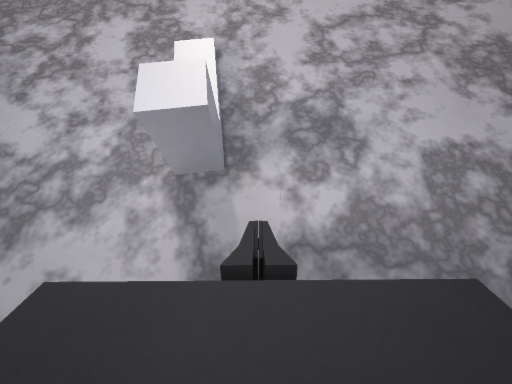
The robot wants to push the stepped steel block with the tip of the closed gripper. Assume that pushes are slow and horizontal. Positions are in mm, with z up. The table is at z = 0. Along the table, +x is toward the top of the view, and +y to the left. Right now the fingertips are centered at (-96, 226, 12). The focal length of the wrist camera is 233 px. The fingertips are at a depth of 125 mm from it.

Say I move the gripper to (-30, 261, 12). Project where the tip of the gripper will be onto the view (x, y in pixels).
(205, 133)

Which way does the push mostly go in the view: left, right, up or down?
up

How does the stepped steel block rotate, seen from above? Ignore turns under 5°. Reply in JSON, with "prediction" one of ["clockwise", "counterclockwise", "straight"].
{"prediction": "straight"}

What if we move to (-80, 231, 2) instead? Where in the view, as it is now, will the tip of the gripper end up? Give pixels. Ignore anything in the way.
(250, 208)

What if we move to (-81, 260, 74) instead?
(155, 137)

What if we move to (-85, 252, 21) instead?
(209, 206)

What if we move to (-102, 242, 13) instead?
(229, 241)
